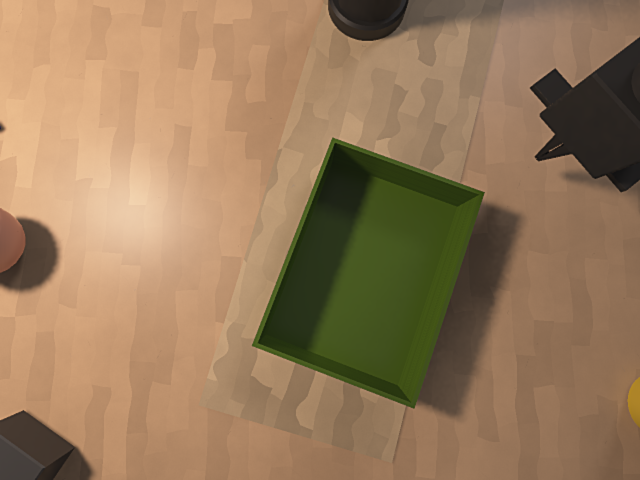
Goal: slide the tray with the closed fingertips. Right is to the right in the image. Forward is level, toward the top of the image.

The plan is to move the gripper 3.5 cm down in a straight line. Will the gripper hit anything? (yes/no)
no
